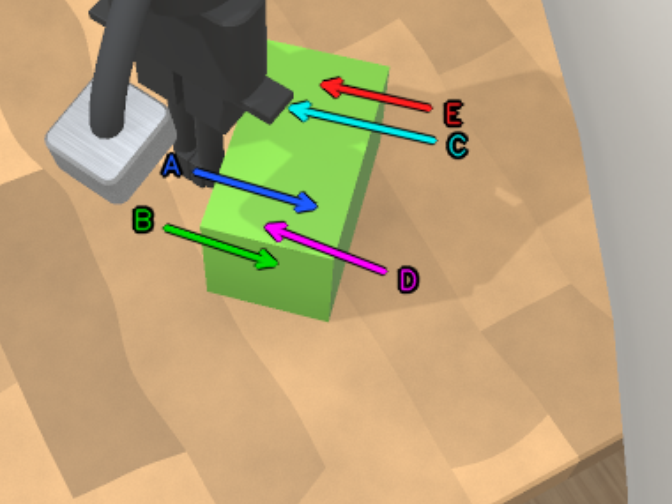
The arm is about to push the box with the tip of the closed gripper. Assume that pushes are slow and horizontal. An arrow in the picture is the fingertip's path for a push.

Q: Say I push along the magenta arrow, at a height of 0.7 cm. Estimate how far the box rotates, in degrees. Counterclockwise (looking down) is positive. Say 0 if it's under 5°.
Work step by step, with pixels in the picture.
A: The push goes from (383, 271) to (268, 227).
In the picture, it goes mostly left.
The center of mass is at (297, 180). Projected to the push's height, it's at (296, 206).
The push's line passes below the center of mass.
Pushing left, below the center of mass, turns it clockwise.
Answer: -40
